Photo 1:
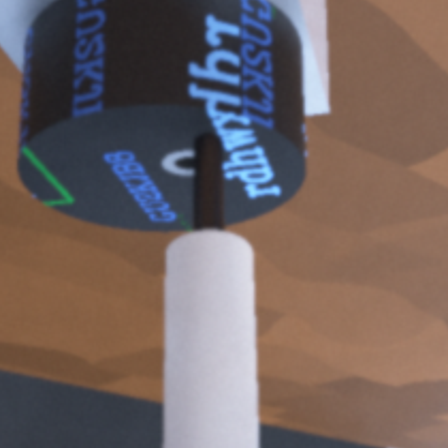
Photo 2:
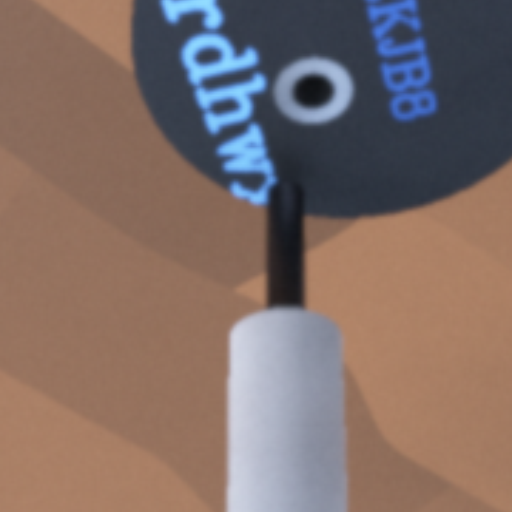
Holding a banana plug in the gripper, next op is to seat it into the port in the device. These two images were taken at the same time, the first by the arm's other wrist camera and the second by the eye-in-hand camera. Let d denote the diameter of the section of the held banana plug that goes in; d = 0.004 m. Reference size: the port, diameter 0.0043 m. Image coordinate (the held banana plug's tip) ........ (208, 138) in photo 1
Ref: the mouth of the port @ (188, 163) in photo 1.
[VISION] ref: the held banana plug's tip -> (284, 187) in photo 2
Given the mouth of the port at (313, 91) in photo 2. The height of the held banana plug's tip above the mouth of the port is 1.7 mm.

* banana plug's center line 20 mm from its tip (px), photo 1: (209, 268)
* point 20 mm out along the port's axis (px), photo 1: (187, 295)
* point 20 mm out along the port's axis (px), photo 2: (319, 234)
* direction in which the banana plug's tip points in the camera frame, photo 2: [0.01, -0.90, 0.44]
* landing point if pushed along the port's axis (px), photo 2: (284, 176)
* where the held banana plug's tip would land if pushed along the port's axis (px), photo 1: (208, 127)
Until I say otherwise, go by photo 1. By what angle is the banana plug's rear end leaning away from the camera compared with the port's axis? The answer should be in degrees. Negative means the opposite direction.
-11
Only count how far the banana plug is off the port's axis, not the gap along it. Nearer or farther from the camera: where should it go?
farther
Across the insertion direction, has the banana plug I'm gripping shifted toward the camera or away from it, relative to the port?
It has shifted toward the camera.
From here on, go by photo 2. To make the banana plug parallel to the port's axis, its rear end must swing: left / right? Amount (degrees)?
1° right
